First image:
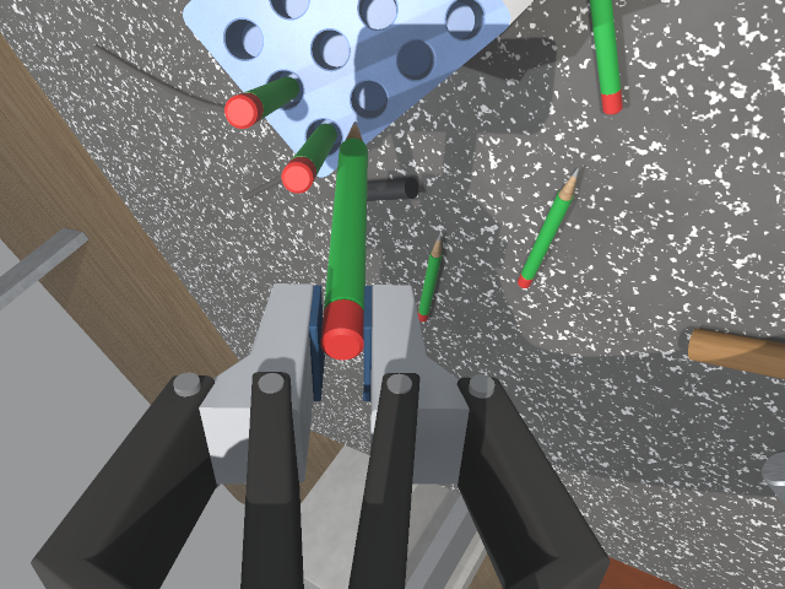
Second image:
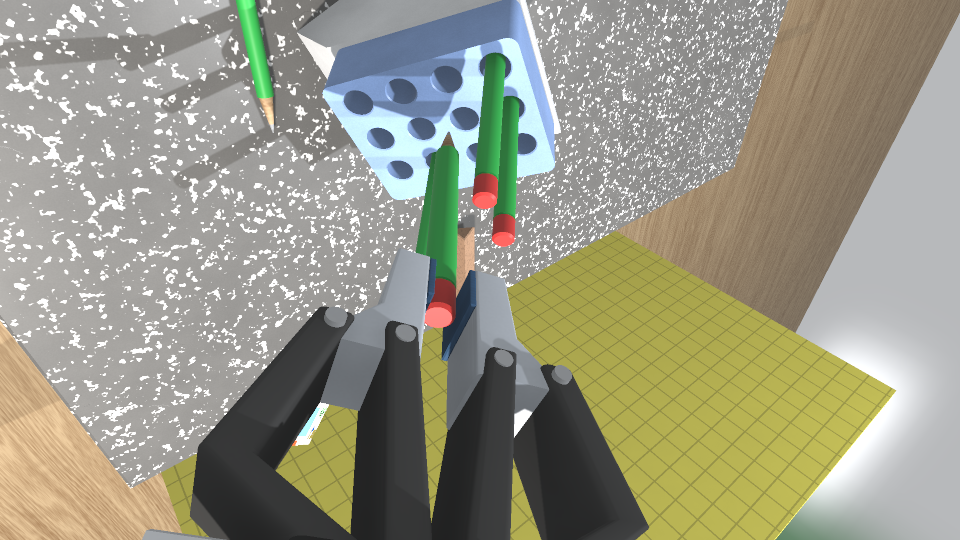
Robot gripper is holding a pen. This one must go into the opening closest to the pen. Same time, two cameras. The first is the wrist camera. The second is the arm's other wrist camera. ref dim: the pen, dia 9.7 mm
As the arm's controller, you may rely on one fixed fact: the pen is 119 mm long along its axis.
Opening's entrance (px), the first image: (369, 99)
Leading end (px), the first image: (355, 122)
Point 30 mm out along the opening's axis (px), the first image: (366, 107)
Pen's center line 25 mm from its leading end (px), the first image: (353, 154)
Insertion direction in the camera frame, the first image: [0.00, -0.37, 0.93]
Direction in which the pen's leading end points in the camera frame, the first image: [-0.02, -0.63, 0.78]
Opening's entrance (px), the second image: (446, 80)
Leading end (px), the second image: (448, 132)
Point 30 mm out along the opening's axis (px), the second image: (440, 120)
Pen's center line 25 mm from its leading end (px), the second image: (447, 158)
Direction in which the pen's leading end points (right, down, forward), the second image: [-0.02, -0.63, 0.78]
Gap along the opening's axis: 41 mm
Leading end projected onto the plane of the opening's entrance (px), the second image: (456, 75)
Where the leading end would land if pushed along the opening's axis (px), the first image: (360, 110)
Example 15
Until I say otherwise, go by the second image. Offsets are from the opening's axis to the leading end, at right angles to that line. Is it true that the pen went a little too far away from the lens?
No
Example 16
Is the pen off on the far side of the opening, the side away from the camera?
No
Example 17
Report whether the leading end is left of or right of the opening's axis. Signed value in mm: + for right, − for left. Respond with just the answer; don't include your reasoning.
5
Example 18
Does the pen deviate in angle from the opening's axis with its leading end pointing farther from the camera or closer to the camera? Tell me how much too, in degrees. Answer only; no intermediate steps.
17.1° farther
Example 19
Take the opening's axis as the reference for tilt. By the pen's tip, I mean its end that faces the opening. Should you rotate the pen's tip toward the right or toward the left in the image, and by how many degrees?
Toward the right, 1.8°
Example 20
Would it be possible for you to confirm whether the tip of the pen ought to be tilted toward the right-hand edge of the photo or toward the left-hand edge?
It ought to be tilted toward the right-hand edge.
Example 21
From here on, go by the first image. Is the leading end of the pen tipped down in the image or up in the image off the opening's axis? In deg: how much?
17.1° up
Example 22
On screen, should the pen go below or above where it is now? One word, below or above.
above
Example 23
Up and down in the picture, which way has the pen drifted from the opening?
Down
